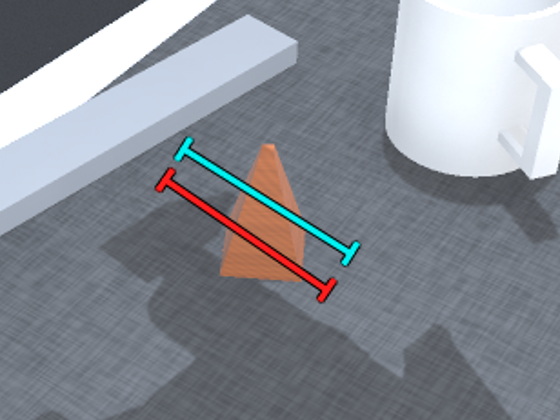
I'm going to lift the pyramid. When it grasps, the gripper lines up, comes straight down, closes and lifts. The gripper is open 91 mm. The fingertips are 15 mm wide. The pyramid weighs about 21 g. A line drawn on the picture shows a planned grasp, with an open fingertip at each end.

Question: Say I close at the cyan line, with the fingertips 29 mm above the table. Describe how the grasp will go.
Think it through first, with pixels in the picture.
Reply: Open fingertips: (183, 149) and (350, 253)
Way in: clear.
The fingers overlap it by 25 mm from their tips.
Width at the pads: 24 mm
Once gripped, the pads press on it about 20° from head-on.
Weight: about 21 g
Center of mass: (264, 222), 1 mm horizontally from the middle of where it's gripped
The pads can hold that.
Answer: It's held firmly, and lifts cleanly.
